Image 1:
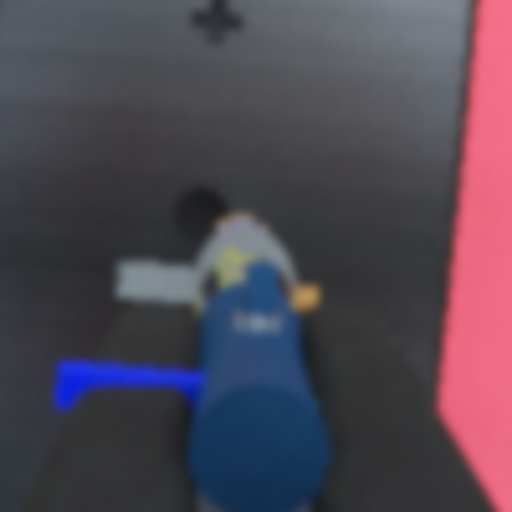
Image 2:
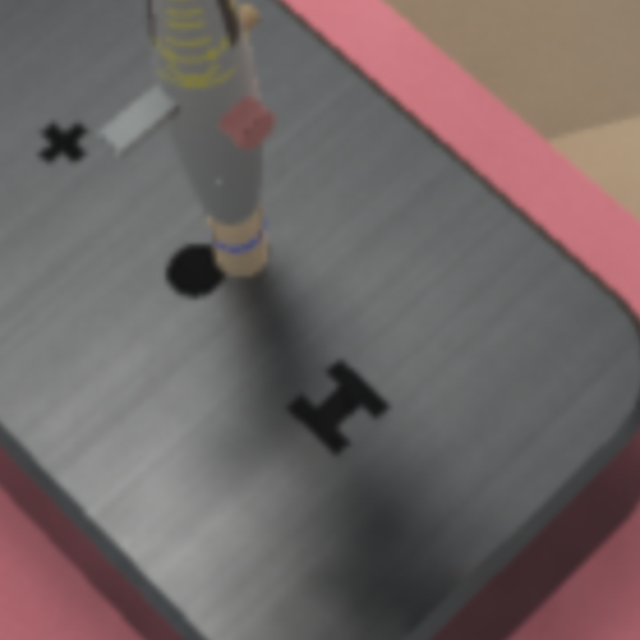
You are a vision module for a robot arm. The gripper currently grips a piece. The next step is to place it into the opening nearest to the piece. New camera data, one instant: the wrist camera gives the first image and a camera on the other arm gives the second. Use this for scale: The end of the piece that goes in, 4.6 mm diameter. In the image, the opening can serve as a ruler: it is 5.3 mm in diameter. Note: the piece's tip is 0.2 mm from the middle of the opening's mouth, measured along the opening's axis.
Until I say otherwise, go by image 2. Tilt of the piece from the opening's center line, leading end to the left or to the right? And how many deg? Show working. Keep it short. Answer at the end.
Leading end at (242, 254)
30 mm back along its center line: (204, 71)
If it were straight, that would be at (200, 72)
The difference has a component of 4.0 px to the right
At about 12.93 px/mm, that's 4.0 / 12.93 = 0.3 mm
Its rear end leans asin(0.3 / 30) = 1° that way, so its leading end points to the left
Answer: Left, 1°
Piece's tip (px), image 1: (240, 238)
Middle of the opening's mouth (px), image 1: (201, 215)
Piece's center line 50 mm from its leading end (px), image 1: (248, 336)
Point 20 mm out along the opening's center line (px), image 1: (197, 241)
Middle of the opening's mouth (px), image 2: (196, 270)
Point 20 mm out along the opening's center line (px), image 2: (166, 153)
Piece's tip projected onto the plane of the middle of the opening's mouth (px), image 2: (243, 255)
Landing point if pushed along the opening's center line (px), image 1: (240, 238)
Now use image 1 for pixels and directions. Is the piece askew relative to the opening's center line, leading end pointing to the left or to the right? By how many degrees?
0°
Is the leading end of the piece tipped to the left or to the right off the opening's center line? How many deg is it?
0°
